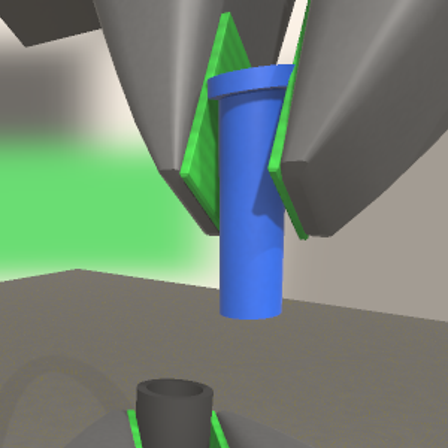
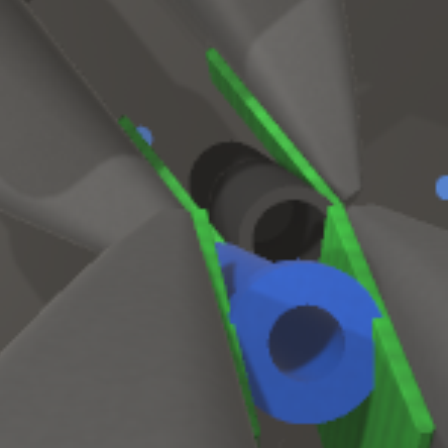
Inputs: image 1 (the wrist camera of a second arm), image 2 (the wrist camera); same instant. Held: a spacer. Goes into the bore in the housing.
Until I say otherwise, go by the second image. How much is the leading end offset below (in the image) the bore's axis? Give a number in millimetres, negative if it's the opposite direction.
1.5

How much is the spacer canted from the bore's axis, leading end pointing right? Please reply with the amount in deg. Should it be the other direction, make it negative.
-1

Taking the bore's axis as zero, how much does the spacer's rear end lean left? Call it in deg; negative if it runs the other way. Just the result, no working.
-1

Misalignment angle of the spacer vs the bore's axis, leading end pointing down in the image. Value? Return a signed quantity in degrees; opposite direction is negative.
7
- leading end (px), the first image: (249, 312)
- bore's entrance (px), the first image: (174, 388)
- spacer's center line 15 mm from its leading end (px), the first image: (251, 185)
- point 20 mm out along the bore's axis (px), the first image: (183, 238)
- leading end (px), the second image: (219, 285)
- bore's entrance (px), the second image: (292, 239)
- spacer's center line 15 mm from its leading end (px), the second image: (261, 313)
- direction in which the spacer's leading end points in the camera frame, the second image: [-0.02, 0.01, 1.00]
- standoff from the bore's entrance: 11.1 mm
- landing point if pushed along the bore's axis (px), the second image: (198, 255)
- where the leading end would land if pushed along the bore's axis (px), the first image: (242, 398)
